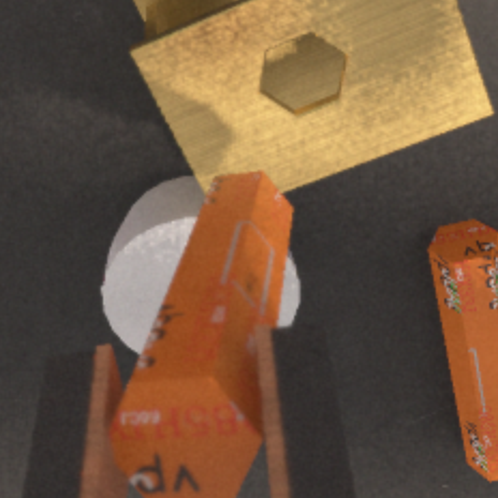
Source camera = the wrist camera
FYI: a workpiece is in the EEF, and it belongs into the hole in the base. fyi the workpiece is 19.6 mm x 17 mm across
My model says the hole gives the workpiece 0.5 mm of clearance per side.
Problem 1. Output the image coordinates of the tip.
(244, 213)
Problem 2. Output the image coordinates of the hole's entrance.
(303, 76)
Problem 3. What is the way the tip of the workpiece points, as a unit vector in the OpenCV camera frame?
[0.19, -0.29, 0.94]
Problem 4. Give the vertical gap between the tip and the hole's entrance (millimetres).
33
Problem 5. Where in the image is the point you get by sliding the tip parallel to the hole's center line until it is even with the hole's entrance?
(234, 130)
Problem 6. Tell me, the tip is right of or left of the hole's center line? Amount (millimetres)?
18 mm left
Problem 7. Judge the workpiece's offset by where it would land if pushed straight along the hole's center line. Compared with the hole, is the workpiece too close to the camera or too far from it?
Too far
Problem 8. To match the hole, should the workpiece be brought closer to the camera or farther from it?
Closer
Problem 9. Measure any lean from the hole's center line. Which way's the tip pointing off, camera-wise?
Away from the camera.
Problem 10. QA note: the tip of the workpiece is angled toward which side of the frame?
Right
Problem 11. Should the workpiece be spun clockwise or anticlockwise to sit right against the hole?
anticlockwise
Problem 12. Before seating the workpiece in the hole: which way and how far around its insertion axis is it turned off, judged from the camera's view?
clockwise 14°
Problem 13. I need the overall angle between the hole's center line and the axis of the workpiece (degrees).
19
